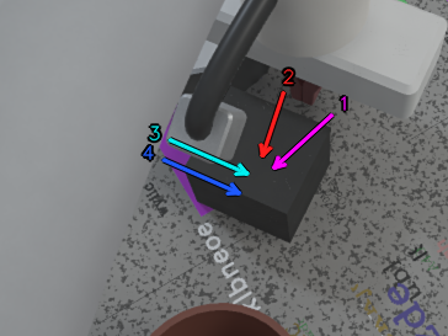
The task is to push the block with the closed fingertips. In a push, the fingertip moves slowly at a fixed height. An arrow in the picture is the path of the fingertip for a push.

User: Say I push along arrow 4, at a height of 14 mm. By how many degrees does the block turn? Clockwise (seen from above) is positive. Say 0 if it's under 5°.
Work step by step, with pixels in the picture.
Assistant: The push goes from (164, 160) to (238, 193).
In the picture, it goes mostly right.
The center of mass is at (261, 166). Projected to the push's height, it's at (262, 174).
The push's line passes below the center of mass.
Pushing right, below the center of mass, turns it counterclockwise.
Answer: -20
